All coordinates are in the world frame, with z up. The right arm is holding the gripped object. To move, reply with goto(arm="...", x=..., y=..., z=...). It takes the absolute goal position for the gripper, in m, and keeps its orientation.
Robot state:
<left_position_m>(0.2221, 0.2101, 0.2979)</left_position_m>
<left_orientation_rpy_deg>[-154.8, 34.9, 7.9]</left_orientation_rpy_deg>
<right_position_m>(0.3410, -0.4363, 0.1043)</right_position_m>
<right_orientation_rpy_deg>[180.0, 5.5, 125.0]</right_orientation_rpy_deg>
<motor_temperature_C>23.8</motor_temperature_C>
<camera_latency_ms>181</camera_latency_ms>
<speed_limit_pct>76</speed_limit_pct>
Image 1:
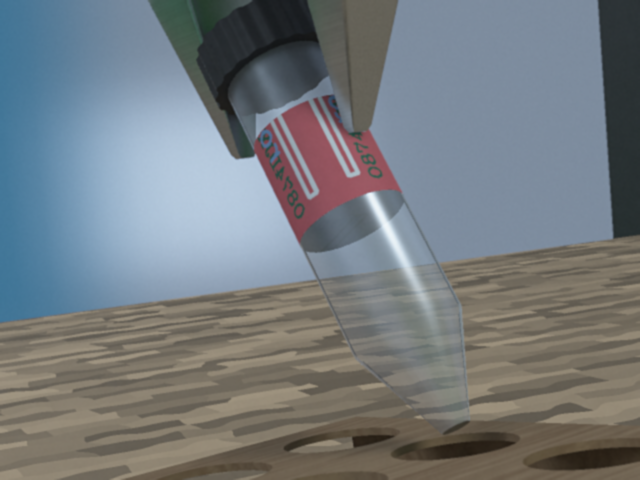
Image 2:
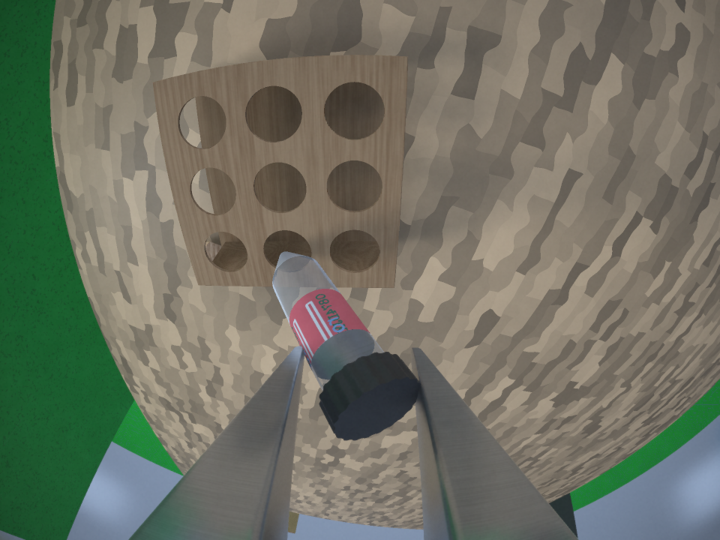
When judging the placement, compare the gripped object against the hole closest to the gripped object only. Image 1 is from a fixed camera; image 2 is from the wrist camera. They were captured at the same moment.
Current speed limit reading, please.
76%
